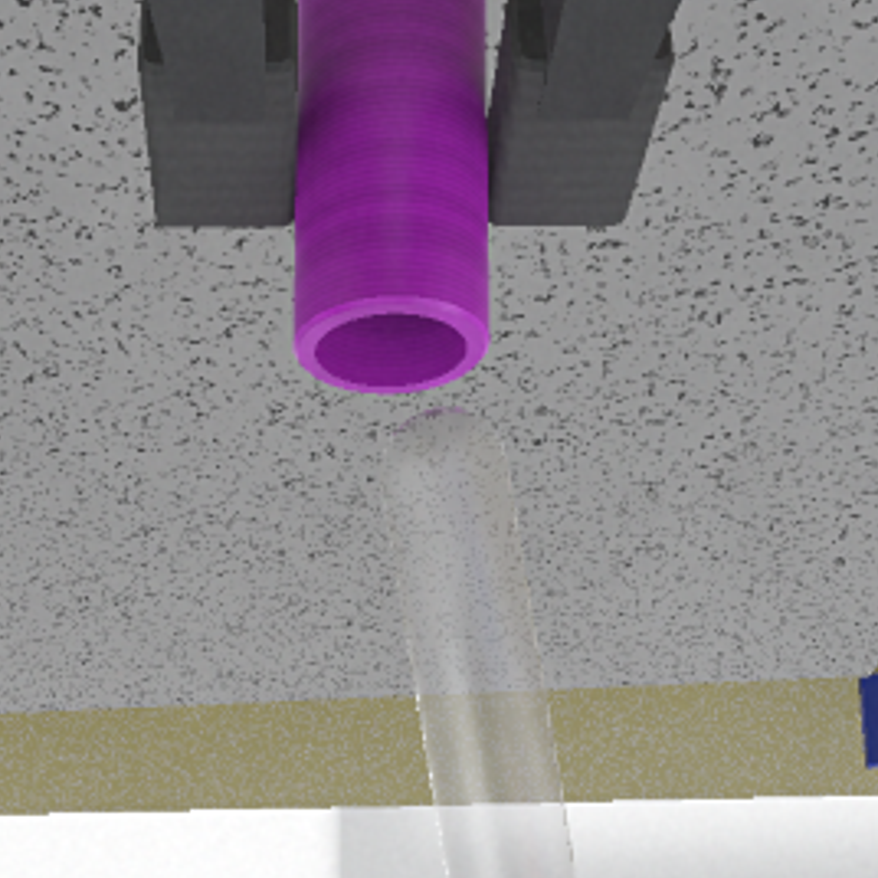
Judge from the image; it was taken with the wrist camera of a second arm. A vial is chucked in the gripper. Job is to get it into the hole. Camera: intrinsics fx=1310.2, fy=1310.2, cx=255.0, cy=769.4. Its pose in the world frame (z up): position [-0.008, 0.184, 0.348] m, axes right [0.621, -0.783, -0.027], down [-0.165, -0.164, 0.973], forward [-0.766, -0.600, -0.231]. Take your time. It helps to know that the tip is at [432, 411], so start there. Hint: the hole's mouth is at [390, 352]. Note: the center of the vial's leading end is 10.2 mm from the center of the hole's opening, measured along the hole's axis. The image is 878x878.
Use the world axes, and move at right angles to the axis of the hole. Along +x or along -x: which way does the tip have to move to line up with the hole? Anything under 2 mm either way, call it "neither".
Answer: -x
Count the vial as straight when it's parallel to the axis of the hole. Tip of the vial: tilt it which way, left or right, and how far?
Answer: 10° to the right
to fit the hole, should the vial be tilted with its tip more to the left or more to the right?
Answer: right
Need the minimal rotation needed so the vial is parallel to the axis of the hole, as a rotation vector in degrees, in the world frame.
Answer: [-15, 2, -1]
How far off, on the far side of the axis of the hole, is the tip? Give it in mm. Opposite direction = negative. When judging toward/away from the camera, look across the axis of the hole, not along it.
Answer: -11.3
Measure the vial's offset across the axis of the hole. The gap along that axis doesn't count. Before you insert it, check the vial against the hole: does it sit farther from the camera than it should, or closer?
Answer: Closer
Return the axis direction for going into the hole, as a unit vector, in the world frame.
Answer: [0.04, 0.05, -1.00]
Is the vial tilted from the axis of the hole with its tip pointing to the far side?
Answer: no
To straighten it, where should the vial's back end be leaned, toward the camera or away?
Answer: It should be leaned toward the camera.
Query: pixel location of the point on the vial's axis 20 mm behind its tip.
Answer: [483, 711]
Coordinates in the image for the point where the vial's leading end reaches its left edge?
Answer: [403, 417]
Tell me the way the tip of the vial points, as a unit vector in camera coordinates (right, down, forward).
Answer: [-0.17, -0.98, -0.02]
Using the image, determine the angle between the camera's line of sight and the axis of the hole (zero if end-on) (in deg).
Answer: 63
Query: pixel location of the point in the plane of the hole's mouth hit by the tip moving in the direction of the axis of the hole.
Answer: [432, 269]
